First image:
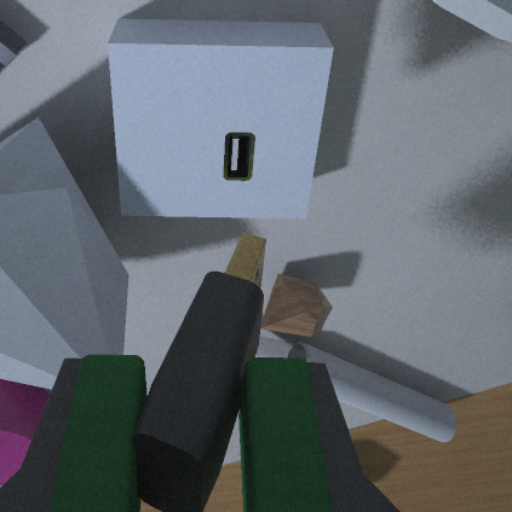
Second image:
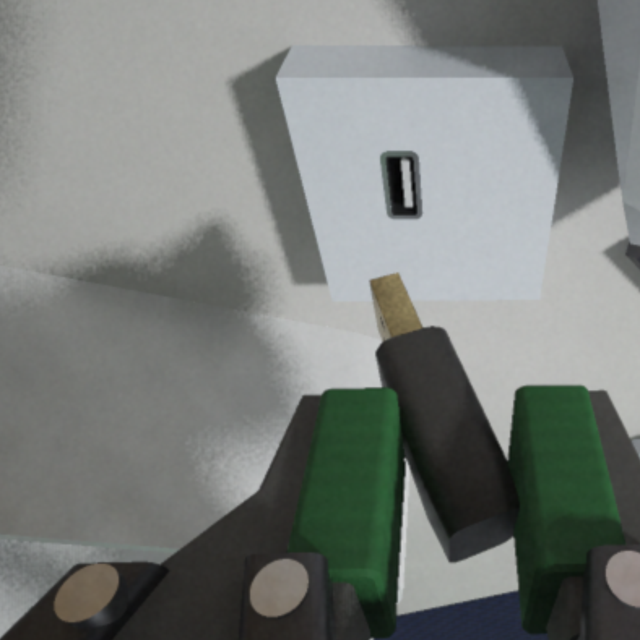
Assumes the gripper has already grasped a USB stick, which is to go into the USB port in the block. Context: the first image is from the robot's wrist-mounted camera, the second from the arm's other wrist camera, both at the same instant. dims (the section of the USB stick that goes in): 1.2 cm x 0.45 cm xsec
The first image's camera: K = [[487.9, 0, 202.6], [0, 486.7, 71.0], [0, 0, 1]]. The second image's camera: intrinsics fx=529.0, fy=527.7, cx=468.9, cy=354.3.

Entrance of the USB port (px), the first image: (238, 157)
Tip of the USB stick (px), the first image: (252, 260)
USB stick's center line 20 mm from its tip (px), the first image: (216, 351)
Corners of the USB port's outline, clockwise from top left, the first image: (229, 135), (251, 135), (247, 177), (227, 177)
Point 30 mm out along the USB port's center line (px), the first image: (248, 257)
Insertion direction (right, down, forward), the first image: [0.00, -0.47, 0.88]
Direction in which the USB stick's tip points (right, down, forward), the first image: [0.35, -0.34, 0.87]
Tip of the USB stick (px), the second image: (387, 301)
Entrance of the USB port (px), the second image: (402, 187)
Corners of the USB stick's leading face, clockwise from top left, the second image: (368, 278), (398, 270), (404, 322), (377, 330)
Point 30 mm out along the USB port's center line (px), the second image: (391, 294)
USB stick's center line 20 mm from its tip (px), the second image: (431, 409)
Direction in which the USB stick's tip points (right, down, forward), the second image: [-0.37, -0.77, 0.52]
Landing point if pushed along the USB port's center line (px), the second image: (399, 189)
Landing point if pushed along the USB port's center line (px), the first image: (241, 155)
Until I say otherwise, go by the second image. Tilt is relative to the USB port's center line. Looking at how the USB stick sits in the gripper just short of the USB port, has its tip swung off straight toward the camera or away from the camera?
Its tip has swung 2.3° toward the camera.
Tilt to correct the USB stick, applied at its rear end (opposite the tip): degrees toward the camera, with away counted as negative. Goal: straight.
2.3°
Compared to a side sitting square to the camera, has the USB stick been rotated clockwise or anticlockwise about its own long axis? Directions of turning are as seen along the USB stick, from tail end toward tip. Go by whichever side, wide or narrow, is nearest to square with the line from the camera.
Clockwise
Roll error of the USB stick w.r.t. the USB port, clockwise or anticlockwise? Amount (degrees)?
0.0 degrees
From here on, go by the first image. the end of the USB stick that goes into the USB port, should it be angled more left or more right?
left
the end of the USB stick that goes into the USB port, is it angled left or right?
right
